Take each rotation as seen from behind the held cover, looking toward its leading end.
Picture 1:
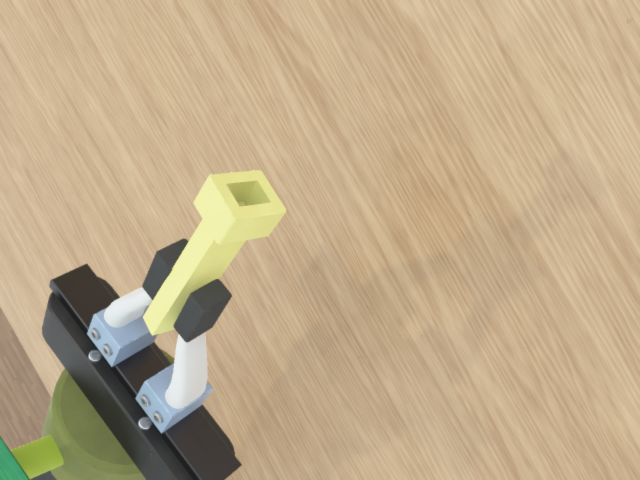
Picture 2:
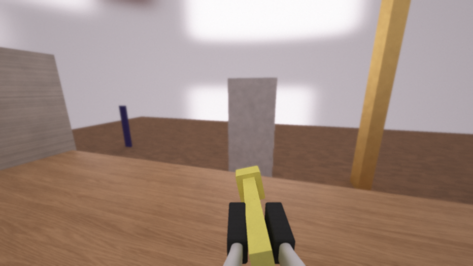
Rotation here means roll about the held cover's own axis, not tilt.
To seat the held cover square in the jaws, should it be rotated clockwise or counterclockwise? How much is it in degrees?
Clockwise, 12 degrees
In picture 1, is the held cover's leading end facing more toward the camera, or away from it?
Toward
